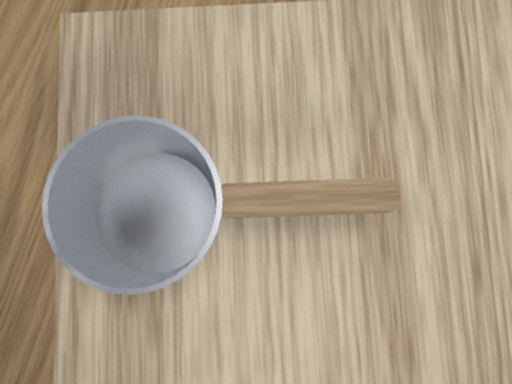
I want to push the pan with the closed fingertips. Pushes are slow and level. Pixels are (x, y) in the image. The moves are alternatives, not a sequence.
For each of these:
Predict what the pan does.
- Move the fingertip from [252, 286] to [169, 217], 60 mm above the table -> It slides along with almost no turn.
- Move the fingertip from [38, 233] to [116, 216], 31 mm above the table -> It slides along with almost no turn.
